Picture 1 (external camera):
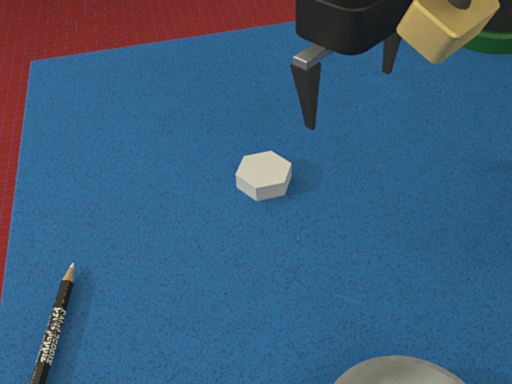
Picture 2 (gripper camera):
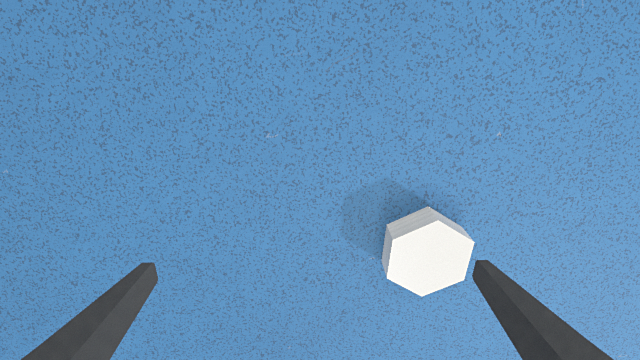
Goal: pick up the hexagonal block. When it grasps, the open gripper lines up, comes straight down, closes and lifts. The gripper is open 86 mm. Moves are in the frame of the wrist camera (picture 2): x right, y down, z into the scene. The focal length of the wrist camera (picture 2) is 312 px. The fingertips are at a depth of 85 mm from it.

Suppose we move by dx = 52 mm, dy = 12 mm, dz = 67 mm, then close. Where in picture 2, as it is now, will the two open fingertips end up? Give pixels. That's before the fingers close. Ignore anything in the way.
(337, 254) and (513, 253)

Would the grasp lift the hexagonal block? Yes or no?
Yes
